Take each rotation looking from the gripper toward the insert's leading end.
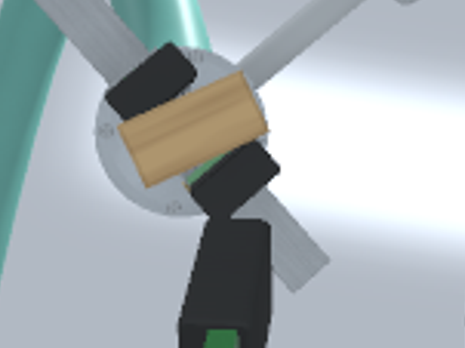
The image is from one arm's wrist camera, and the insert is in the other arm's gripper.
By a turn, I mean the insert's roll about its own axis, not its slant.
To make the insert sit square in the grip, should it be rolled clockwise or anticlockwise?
clockwise
